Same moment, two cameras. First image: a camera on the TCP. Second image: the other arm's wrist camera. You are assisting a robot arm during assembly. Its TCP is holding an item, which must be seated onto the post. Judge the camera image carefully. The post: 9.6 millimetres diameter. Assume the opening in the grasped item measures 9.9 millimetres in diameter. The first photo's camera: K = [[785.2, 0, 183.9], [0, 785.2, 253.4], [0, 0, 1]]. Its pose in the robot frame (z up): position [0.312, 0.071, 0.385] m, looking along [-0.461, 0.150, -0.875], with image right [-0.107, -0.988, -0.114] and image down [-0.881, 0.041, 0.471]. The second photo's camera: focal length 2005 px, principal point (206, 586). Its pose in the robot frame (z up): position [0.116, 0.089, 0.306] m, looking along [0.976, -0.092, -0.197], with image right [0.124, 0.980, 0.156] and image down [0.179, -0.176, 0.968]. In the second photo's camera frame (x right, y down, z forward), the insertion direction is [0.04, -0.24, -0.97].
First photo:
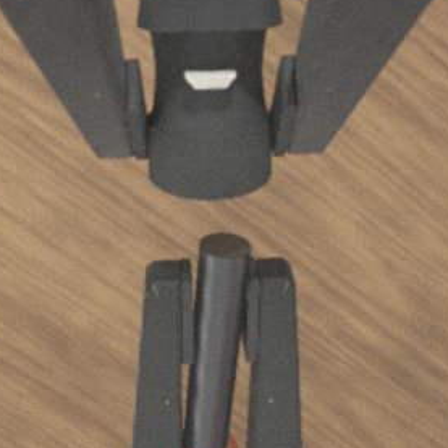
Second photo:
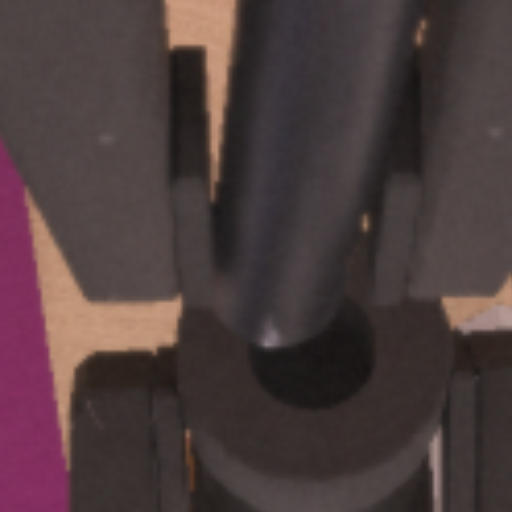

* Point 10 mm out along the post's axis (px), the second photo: (264, 332)
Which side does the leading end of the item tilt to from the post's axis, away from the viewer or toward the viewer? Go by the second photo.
Toward
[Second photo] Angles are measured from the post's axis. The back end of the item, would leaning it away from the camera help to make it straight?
No
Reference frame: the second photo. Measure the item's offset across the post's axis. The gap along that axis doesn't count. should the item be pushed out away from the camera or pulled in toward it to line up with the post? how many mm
pulled in toward the camera, 1.2 mm
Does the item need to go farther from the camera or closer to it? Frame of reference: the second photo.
Closer to the camera, by 1.2 mm.
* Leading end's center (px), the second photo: (312, 347)
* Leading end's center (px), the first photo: (209, 174)
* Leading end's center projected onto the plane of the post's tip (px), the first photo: (203, 243)
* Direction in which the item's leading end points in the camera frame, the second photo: [-0.05, -0.23, -0.97]
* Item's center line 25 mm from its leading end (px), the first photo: (208, 28)
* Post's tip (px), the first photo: (225, 245)
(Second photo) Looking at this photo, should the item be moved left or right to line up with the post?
It should be moved left.
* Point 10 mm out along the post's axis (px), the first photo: (230, 195)
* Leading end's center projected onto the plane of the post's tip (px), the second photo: (331, 277)
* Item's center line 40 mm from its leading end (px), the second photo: (310, 492)
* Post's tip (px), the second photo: (275, 280)
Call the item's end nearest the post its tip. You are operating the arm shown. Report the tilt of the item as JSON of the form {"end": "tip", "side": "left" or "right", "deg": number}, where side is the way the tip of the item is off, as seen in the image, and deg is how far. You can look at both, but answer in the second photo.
{"end": "tip", "side": "left", "deg": 5}
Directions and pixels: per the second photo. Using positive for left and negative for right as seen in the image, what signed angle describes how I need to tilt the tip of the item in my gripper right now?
-5°
